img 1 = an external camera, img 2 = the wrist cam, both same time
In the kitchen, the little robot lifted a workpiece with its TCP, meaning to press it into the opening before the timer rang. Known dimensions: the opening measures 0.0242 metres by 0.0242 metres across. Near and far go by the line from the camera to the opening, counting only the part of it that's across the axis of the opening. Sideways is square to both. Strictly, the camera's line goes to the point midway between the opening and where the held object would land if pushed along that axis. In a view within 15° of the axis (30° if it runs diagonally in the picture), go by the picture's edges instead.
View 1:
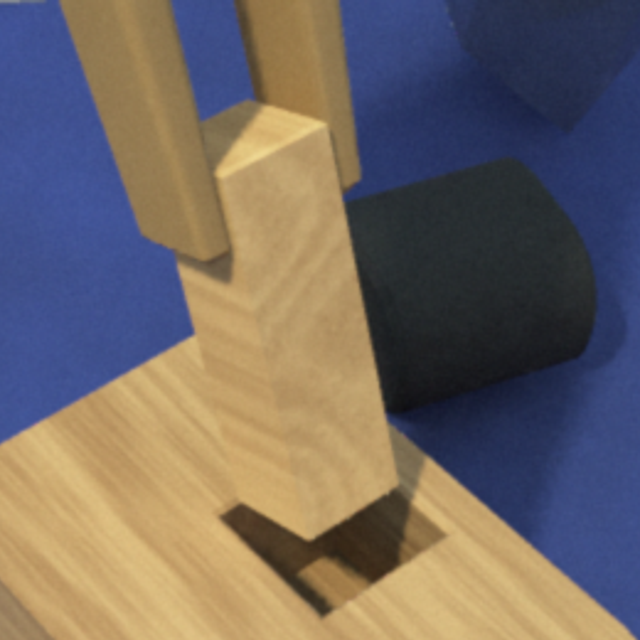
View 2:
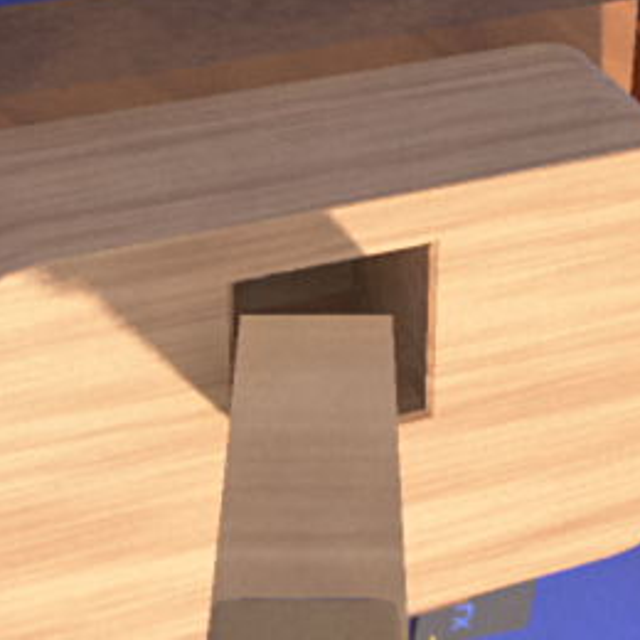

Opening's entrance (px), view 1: [332, 522]
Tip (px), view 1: [318, 496]
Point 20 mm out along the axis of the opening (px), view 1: [336, 430]
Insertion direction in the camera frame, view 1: [0.01, 0.61, 0.79]
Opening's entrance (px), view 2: [335, 352]
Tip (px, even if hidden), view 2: [316, 374]
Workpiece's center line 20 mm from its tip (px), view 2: [313, 497]
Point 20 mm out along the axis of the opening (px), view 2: [398, 464]
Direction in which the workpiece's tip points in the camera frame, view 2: [0.00, -0.36, 0.93]
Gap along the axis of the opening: 3 mm
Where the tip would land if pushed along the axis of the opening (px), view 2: [308, 358]
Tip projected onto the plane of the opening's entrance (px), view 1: [318, 508]

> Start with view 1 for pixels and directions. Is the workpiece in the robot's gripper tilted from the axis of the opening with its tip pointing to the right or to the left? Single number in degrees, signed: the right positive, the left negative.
12

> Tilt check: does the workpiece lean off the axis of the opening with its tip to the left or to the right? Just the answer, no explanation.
Right

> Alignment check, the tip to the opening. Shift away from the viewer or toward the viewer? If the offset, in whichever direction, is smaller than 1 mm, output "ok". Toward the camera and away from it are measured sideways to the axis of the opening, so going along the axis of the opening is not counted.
Toward

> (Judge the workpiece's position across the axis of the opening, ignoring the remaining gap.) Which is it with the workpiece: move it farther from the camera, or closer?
Move it closer to the camera, 3 mm.

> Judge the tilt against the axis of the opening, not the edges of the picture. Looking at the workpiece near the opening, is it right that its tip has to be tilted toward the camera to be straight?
No

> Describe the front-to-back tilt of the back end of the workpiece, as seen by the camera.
Leaning away from the camera

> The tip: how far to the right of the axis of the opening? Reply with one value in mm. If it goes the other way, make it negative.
-2

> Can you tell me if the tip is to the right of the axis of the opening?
No

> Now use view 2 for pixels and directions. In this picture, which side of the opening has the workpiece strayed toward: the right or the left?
It has strayed toward the left.

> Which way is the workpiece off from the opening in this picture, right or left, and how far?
Left, 3 mm

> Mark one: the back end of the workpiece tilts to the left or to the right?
left

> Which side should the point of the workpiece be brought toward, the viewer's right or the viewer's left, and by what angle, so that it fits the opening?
The viewer's left, 18°
